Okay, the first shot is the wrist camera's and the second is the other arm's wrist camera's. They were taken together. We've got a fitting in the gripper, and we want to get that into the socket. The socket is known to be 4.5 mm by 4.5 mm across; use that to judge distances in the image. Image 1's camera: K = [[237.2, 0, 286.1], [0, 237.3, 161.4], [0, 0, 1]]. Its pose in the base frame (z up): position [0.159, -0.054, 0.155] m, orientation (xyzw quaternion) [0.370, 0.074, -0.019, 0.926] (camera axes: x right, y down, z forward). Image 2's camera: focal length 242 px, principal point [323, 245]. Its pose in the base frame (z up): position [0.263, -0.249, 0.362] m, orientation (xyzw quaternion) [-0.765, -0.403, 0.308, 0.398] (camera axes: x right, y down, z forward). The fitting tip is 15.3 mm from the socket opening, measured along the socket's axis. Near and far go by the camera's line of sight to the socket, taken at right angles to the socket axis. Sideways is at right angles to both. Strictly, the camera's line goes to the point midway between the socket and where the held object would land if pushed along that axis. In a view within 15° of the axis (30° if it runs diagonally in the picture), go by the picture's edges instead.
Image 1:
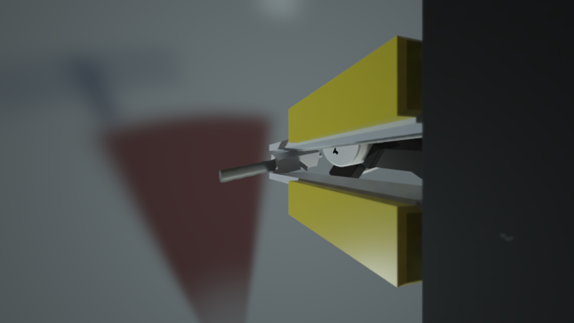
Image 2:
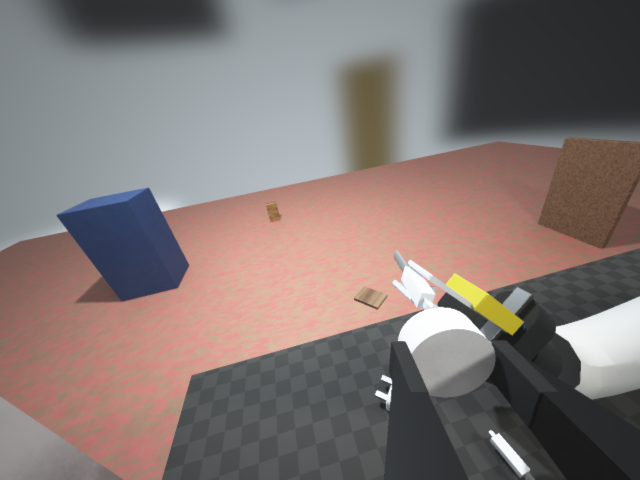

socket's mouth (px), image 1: [335, 151]
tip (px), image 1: [321, 154]
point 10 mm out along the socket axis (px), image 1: [325, 153]
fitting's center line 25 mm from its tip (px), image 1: [290, 161]
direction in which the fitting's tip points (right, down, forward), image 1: [0.82, -0.18, 0.54]
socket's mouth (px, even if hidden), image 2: [440, 325]
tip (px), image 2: [430, 307]
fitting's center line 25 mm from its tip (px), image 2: [414, 283]
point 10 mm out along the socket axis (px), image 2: [431, 313]
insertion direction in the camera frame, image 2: [-0.02, 0.31, -0.95]
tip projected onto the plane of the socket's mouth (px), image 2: [443, 325]
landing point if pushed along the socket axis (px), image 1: [336, 152]

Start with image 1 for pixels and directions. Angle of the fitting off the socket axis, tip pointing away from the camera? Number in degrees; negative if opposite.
-2

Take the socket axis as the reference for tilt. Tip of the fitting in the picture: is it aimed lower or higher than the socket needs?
higher

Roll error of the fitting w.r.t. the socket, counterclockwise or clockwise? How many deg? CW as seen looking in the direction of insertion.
Hard to tell from this view: somewhere between 3° clockwise and 29° counterclockwise. A closer look or another angle would help.

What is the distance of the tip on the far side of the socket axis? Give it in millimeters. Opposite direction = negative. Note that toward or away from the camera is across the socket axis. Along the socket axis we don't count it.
-0.9

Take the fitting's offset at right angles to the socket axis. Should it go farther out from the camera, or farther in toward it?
Farther out from the camera, 0.9 mm.
